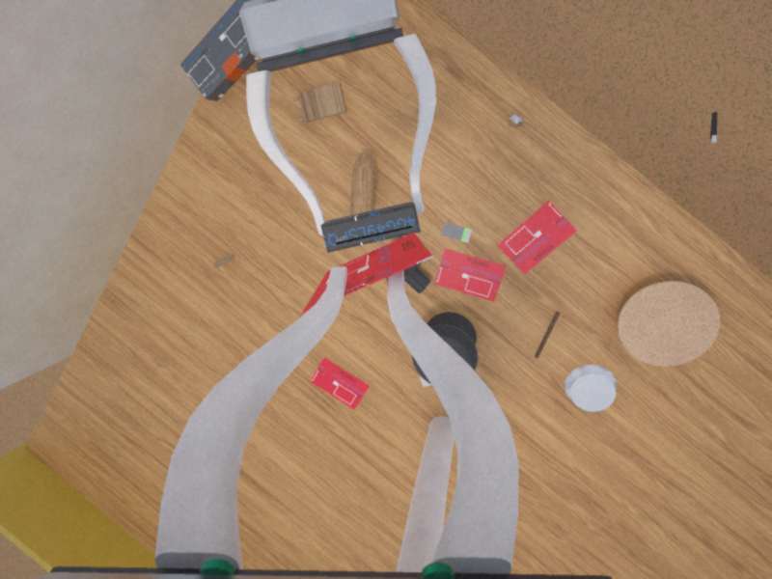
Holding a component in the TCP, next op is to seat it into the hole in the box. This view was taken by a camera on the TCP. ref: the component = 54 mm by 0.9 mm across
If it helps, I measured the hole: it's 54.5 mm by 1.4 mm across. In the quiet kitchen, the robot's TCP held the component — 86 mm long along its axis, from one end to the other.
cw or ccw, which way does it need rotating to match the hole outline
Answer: cw
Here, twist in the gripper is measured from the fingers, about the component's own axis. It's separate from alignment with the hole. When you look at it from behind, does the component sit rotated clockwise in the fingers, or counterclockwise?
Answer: counterclockwise
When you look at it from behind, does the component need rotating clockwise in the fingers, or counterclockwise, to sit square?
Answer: clockwise
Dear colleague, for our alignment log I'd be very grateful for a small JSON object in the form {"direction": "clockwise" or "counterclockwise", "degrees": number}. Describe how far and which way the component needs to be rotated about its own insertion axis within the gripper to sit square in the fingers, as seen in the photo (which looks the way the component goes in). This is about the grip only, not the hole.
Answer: {"direction": "clockwise", "degrees": 26}
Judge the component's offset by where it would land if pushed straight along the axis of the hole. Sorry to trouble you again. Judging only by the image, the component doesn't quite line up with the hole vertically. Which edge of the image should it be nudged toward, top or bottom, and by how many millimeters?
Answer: Top, 3 mm
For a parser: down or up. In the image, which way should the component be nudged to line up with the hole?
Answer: up
